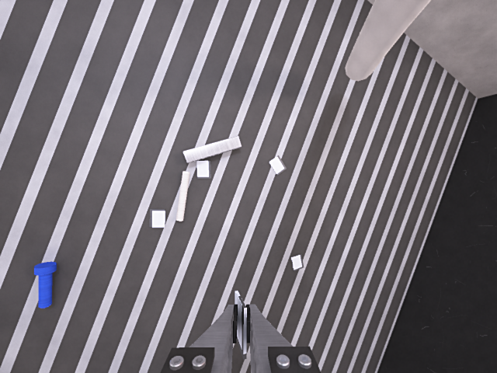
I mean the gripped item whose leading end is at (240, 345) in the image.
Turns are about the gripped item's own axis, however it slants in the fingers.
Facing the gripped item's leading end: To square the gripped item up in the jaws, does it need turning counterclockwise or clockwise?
counterclockwise
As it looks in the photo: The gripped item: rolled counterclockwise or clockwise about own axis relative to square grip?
counterclockwise
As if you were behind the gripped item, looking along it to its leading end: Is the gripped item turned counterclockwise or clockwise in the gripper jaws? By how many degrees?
counterclockwise, 15.5°
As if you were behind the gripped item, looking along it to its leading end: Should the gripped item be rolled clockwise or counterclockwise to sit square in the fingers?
clockwise
